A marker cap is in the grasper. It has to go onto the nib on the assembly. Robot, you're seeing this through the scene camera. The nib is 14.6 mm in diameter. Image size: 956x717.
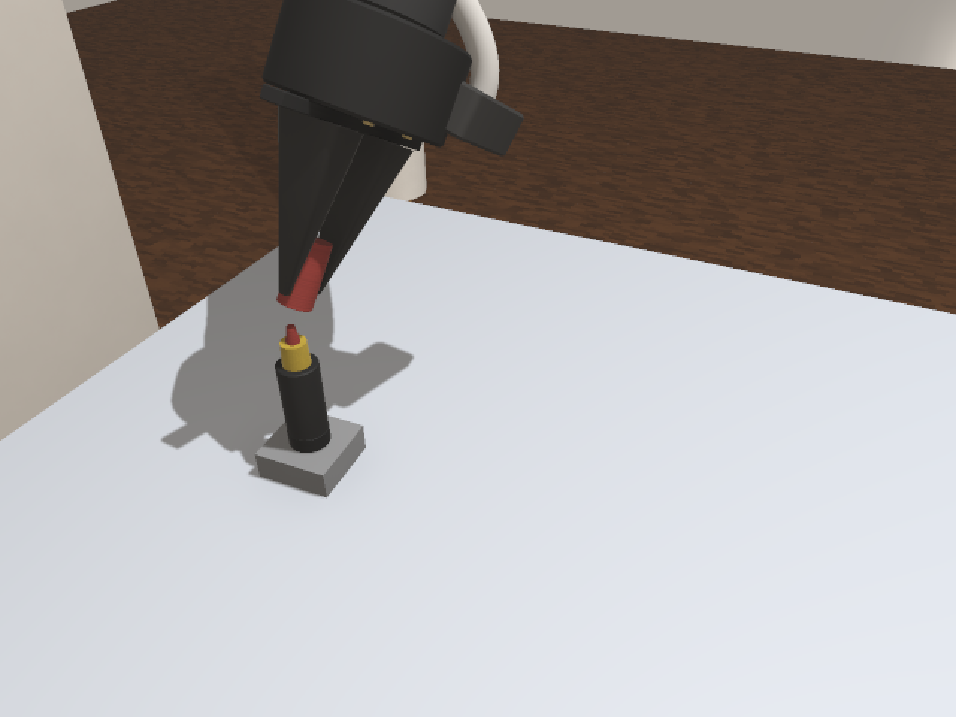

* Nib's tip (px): x=290, y=326
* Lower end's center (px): x=294, y=305
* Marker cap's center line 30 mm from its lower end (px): x=312, y=246
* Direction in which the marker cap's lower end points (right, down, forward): [-0.34, 0.91, 0.24]
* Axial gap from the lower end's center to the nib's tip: 9 mm
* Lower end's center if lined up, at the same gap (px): x=287, y=310
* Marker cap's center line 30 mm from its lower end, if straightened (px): x=285, y=250
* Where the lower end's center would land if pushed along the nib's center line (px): x=297, y=320
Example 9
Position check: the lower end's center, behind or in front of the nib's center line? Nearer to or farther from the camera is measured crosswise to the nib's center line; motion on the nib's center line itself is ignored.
Behind
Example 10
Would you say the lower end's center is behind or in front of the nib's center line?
Behind
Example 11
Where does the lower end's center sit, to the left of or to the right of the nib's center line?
Right
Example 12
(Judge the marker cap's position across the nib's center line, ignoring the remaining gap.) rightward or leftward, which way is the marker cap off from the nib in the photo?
rightward
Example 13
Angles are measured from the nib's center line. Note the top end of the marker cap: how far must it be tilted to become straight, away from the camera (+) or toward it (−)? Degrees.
-15°
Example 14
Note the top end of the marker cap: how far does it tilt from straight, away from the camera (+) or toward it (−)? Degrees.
15°
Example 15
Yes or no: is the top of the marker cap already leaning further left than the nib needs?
no
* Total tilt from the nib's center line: 29°
